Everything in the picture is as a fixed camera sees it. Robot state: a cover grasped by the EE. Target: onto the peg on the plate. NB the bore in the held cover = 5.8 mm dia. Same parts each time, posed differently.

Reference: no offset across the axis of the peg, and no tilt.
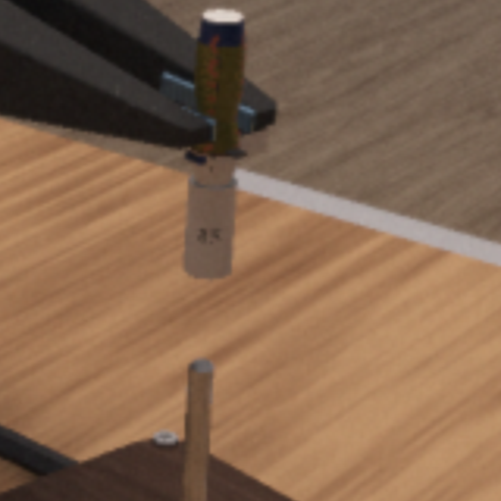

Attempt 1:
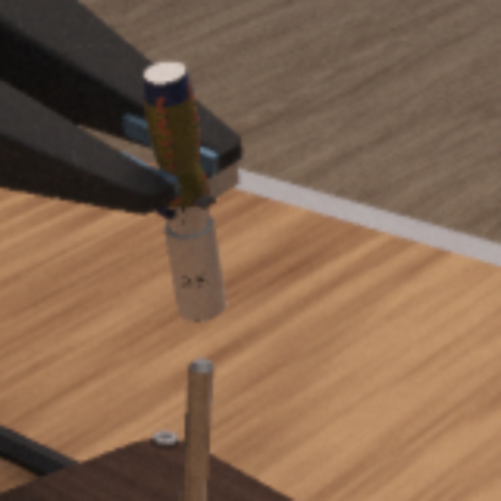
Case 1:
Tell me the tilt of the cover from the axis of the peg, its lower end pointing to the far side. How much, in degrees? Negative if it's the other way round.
10
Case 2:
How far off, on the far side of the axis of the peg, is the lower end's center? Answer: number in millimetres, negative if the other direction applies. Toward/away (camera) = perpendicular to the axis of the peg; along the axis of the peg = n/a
-8.5
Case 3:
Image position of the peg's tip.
[201, 361]

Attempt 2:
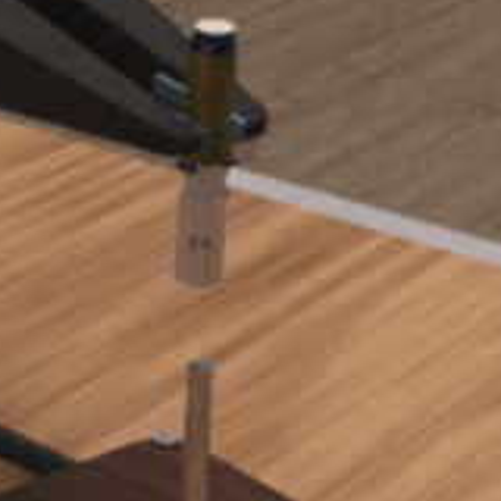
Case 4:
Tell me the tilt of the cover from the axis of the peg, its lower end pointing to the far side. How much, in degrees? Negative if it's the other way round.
1
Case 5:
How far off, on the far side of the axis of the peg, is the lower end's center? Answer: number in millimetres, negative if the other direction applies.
2.1
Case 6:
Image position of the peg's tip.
[201, 361]

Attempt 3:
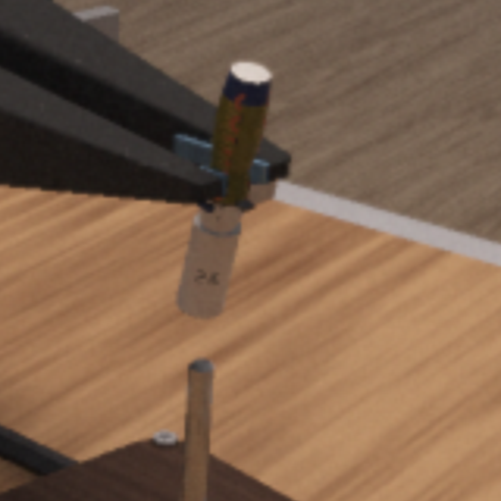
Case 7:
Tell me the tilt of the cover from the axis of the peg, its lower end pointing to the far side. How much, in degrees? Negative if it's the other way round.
8
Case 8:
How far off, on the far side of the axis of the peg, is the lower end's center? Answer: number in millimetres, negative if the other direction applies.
1.3
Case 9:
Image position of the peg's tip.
[201, 361]

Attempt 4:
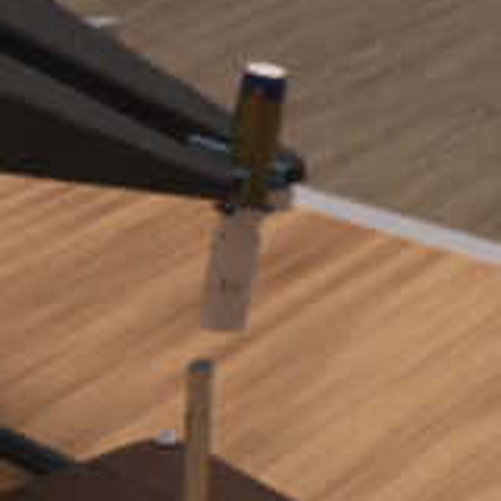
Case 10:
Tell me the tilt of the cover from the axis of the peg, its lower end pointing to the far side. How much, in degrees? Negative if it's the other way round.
-4
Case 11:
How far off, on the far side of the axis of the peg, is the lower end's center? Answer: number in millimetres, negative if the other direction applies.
0.7
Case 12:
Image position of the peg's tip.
[201, 361]

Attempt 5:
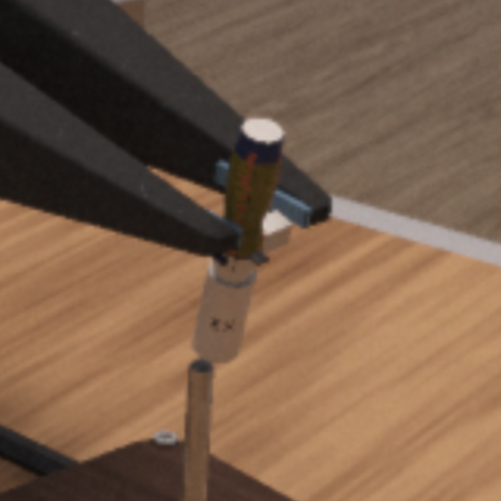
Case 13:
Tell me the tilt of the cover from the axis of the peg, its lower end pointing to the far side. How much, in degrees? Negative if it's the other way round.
14
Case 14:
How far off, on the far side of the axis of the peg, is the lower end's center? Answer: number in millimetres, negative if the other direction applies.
0.4
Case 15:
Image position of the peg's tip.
[201, 361]
